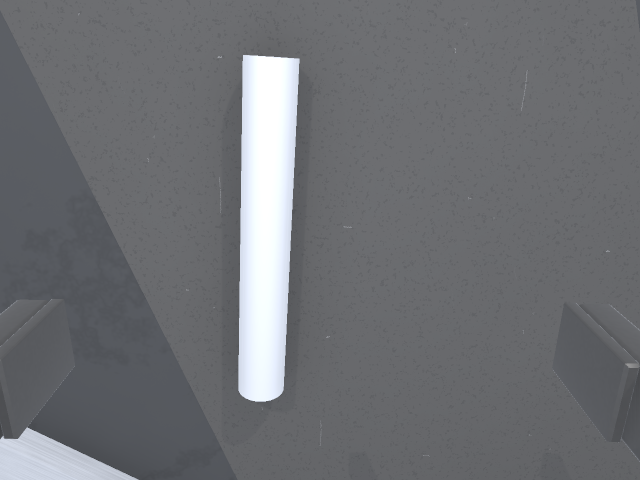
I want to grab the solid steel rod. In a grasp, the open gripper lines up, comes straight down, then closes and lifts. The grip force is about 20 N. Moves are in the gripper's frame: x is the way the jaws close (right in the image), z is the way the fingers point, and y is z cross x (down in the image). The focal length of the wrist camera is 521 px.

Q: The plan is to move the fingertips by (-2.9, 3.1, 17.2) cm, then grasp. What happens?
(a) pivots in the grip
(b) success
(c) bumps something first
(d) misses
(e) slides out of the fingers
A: b

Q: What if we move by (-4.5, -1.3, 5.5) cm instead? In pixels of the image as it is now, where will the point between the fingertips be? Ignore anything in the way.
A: (155, 194)

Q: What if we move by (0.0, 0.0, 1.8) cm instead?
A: (315, 293)

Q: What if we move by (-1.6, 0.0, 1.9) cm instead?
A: (245, 291)

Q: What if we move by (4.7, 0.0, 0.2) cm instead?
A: (553, 330)

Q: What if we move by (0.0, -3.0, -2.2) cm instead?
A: (315, 215)

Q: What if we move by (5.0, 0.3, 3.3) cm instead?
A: (512, 279)

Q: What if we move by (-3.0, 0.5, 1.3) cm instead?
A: (177, 324)

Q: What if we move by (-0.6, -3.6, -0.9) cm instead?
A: (276, 156)
